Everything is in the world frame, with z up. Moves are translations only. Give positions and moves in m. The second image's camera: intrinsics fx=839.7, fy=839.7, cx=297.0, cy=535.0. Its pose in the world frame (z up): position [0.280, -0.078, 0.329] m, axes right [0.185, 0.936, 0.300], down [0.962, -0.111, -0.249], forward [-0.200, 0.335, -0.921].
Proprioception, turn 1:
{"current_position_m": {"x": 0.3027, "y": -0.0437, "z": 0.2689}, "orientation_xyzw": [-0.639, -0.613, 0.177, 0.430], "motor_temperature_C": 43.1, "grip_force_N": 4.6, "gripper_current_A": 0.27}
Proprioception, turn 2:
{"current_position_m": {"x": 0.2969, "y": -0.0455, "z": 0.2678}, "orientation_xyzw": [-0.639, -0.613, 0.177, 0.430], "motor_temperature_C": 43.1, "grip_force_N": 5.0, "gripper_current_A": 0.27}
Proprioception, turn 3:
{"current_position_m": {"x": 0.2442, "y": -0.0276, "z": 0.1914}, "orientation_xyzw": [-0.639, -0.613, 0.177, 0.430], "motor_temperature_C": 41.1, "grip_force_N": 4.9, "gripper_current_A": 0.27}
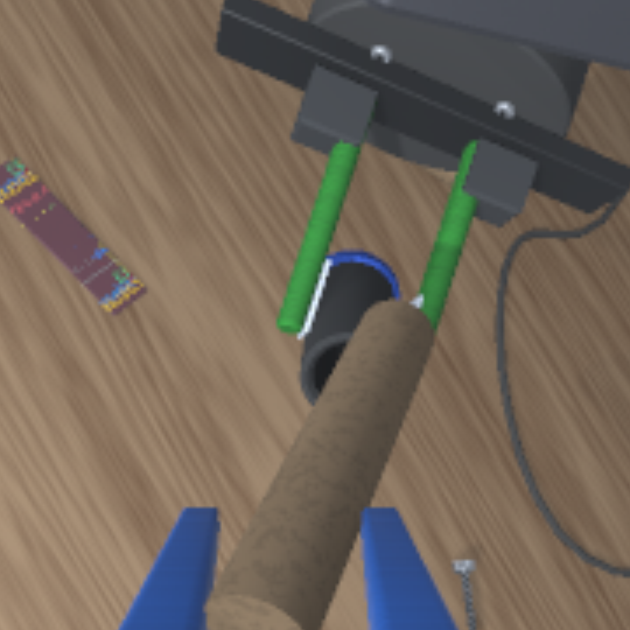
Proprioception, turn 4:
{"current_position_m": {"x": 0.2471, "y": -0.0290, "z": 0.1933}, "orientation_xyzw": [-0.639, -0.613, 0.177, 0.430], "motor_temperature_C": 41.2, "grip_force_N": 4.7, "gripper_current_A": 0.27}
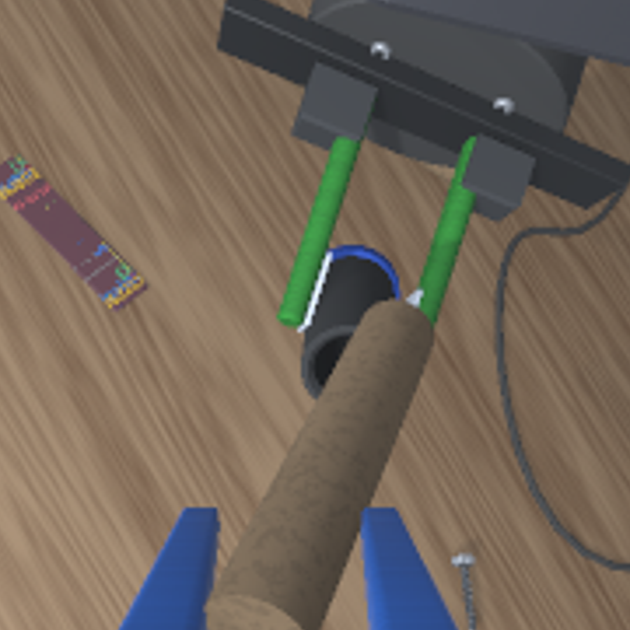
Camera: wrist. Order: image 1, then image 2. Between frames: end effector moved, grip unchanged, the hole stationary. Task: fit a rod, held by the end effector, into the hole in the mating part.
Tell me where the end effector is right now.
{"x": 0.2471, "y": -0.0290, "z": 0.1933}
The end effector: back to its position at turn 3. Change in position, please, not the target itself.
{"x": -0.0029, "y": 0.0014, "z": -0.0019}
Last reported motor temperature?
41.2 C
